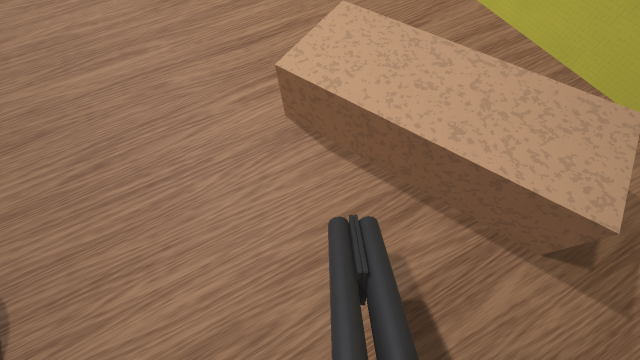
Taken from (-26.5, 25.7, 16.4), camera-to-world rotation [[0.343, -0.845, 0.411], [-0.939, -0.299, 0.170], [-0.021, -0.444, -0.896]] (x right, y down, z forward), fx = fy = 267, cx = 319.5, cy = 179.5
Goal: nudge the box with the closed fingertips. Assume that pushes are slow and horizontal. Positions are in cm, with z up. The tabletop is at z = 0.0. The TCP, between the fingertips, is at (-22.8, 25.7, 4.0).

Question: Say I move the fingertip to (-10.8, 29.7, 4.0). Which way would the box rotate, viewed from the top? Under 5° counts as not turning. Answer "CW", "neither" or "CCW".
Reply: CW
